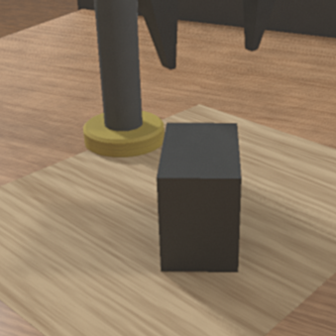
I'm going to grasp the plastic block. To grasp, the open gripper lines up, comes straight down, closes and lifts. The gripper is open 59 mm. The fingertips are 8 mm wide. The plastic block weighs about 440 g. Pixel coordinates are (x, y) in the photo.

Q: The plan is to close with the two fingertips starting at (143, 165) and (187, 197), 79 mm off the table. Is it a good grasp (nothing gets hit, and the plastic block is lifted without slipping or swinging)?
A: No
